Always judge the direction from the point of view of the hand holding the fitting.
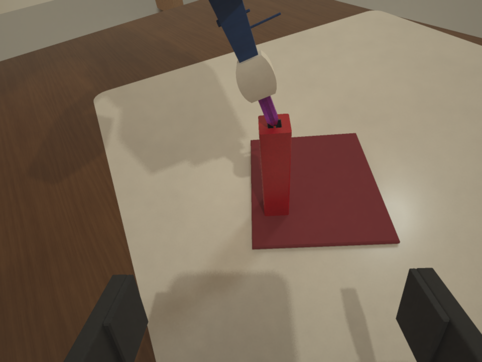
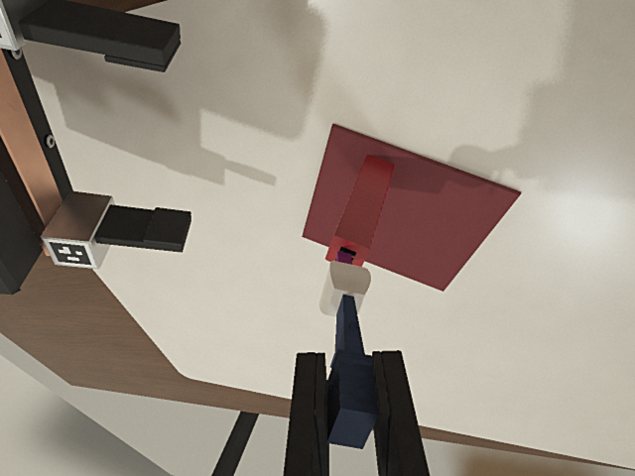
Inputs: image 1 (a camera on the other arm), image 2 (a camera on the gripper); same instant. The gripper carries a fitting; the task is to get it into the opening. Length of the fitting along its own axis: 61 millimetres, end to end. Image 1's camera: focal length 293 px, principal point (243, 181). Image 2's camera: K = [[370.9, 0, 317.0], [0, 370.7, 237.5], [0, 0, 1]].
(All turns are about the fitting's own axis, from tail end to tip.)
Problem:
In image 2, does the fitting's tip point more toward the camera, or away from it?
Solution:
Away
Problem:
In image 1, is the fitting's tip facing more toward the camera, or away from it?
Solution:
Away
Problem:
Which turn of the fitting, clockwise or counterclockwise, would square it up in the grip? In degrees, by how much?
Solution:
Counterclockwise, 16°
